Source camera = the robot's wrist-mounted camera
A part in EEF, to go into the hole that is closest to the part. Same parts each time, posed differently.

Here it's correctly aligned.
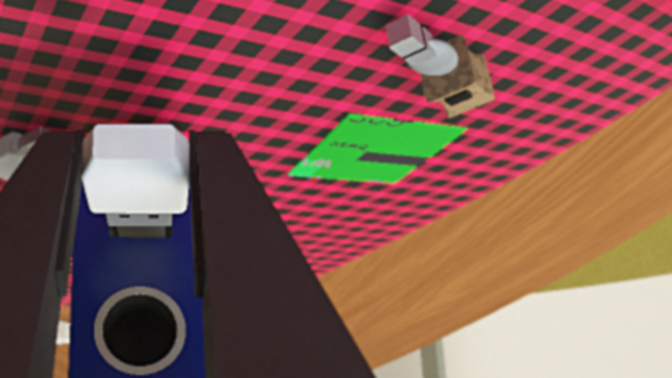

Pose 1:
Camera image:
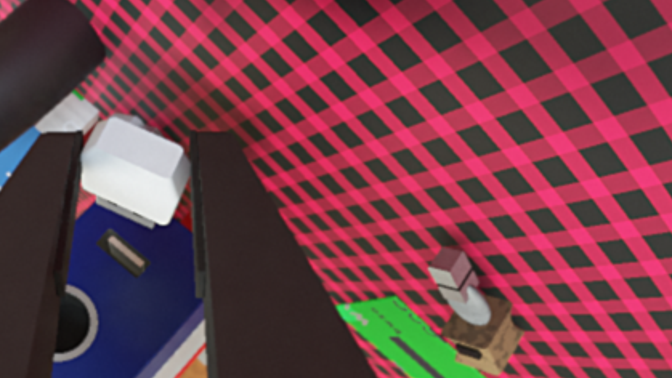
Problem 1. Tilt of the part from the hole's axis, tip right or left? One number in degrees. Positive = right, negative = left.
-4
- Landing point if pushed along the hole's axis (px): (133, 241)

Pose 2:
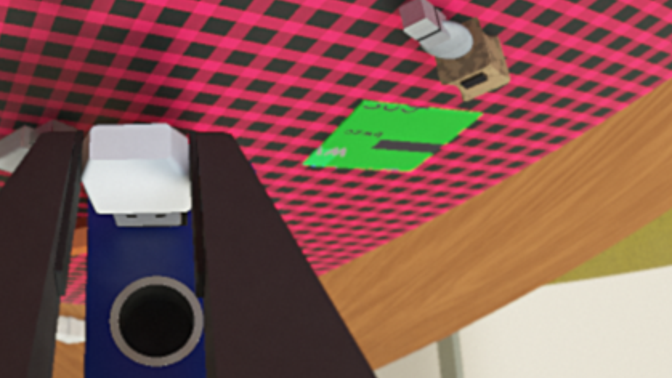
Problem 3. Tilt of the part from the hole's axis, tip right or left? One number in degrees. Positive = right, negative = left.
3
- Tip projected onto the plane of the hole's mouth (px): (149, 220)

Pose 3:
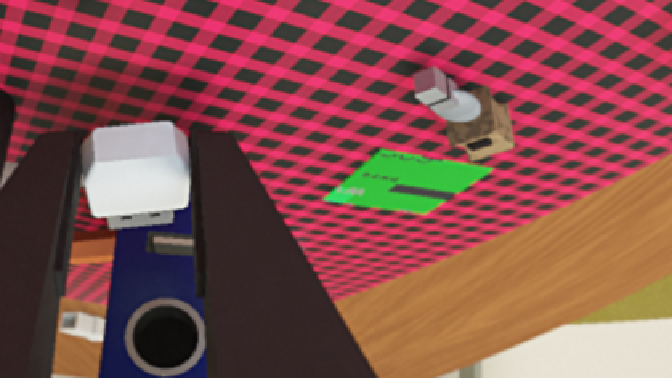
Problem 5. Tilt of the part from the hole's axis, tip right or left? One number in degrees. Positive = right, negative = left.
-2
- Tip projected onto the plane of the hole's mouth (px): (147, 251)

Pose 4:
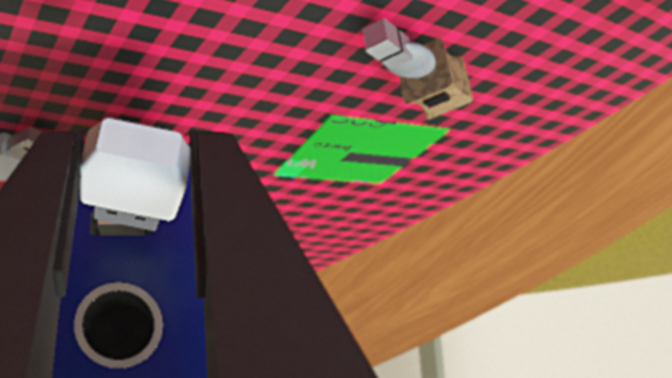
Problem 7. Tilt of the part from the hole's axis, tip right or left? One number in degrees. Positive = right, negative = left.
-6
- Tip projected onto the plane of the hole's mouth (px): (129, 231)

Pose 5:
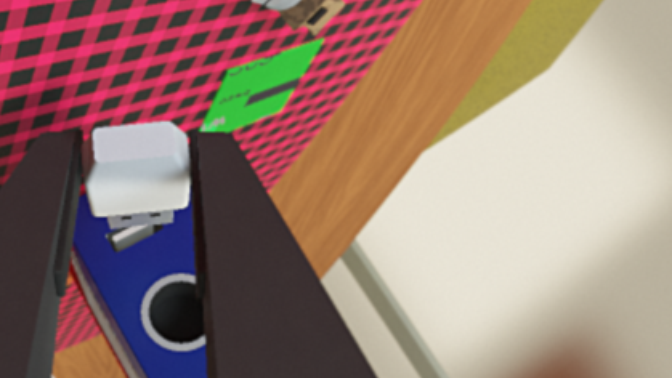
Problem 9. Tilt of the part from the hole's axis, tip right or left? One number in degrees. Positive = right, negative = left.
0
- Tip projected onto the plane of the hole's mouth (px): (142, 252)

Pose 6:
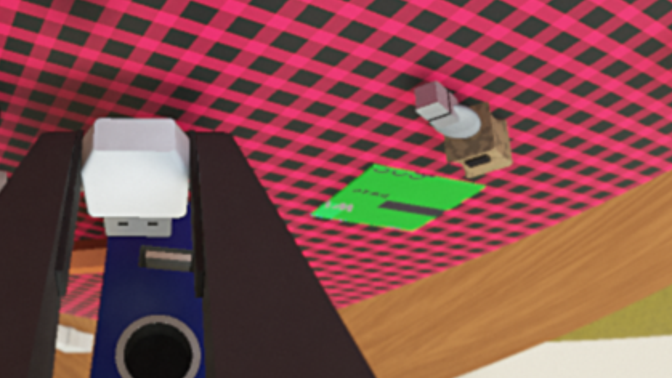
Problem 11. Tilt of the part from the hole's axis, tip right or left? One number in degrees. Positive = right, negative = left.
-1
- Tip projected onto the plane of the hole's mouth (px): (141, 255)

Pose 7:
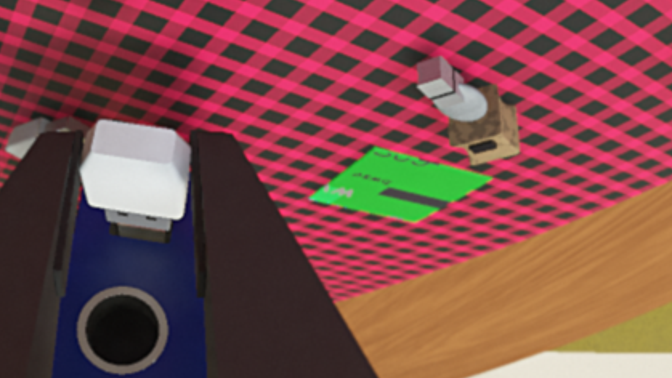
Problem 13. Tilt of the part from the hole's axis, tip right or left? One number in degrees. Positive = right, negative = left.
0
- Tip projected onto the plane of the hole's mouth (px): (140, 227)
